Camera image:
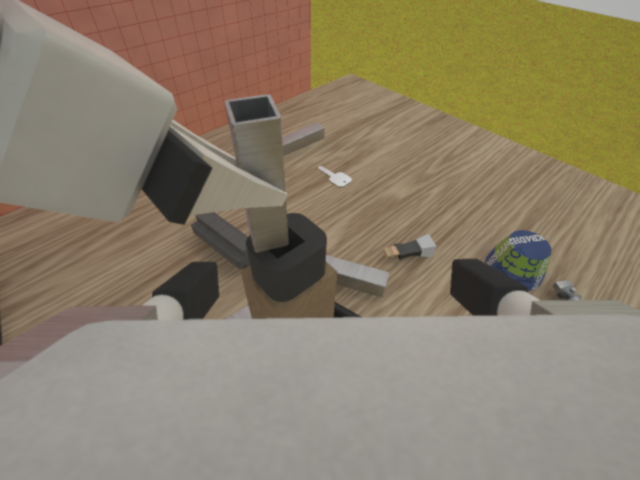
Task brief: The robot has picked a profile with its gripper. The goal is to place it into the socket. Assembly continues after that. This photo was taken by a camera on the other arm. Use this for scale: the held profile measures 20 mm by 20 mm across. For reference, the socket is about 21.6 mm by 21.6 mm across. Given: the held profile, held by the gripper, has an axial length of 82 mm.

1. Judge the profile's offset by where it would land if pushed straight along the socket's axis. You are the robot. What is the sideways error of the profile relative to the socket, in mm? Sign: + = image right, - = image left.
-7 mm

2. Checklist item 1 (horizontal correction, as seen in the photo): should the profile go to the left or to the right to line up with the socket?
Right

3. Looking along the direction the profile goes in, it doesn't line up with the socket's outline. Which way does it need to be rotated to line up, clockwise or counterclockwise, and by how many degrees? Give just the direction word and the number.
counterclockwise 23

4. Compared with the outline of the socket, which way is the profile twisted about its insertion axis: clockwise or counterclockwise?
It's twisted clockwise.

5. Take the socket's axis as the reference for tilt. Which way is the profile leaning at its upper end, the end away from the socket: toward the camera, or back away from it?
Toward the camera

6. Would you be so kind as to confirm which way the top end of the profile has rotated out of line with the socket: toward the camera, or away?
Toward

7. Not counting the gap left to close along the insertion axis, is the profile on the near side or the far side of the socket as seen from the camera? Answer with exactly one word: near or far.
near

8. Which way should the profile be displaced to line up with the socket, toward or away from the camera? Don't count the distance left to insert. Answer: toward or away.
away

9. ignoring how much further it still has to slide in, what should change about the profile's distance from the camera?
make it farther

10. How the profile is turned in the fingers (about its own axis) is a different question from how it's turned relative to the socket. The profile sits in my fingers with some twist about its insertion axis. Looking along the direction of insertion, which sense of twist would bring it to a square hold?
Counterclockwise
